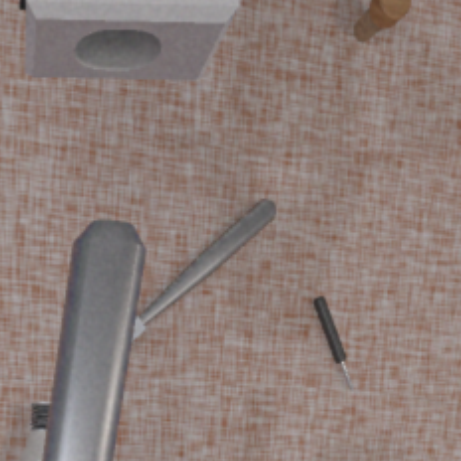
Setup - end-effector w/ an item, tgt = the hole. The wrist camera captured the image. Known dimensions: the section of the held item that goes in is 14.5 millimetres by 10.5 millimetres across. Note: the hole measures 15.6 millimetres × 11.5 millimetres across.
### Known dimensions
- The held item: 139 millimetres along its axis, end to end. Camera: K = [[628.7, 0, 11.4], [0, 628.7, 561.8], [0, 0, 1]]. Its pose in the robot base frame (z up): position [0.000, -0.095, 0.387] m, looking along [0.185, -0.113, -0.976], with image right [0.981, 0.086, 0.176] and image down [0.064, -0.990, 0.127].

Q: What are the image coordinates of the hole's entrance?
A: [117, 51]
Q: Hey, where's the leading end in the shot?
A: [112, 226]
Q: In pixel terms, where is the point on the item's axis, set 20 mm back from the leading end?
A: [96, 332]
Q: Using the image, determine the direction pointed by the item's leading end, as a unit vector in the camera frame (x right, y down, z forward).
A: [0.13, -0.98, -0.17]
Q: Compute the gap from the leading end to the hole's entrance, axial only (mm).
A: 28.0 mm
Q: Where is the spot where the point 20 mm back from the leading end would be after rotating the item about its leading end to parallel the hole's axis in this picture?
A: [108, 333]
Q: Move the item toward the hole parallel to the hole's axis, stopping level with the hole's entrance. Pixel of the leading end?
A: [119, 65]
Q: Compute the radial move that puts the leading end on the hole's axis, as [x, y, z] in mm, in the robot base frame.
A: [-1.7, -0.3, 4.0]
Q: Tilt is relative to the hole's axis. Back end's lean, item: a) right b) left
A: b
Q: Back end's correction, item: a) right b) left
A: a
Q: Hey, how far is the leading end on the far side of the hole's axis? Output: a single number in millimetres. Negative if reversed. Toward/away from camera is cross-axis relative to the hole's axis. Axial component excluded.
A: +4.4
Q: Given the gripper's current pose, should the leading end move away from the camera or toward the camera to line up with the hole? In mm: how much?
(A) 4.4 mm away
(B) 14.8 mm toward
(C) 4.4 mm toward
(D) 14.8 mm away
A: C
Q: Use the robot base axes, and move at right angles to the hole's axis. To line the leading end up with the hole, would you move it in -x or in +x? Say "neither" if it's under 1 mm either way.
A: -x
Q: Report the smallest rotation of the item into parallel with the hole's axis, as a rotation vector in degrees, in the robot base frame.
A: [-1, 0, 6]
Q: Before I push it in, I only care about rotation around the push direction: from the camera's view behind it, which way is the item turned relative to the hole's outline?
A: Counterclockwise
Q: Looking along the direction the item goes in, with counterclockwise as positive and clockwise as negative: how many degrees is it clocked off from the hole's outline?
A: 6°
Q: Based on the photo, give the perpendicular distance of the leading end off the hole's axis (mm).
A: 4.4 mm
